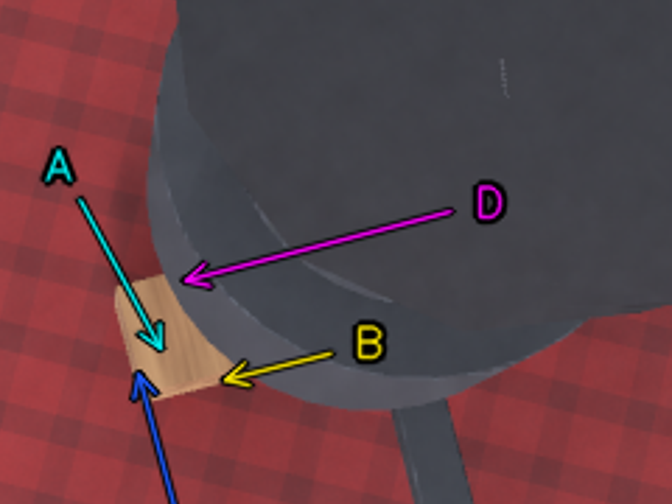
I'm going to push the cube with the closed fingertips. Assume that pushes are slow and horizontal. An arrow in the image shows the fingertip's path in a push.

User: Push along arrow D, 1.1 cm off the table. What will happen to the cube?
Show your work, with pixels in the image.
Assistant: The push goes from [451, 211] to [185, 280].
In the image, it goes mostly left.
The center of mass is at [180, 333].
The push's line passes above the center of mass.
Pushing left, above the center of mass, turns it counterclockwise.
Answer: It slides, and turns counterclockwise by about 35° (seen from above).
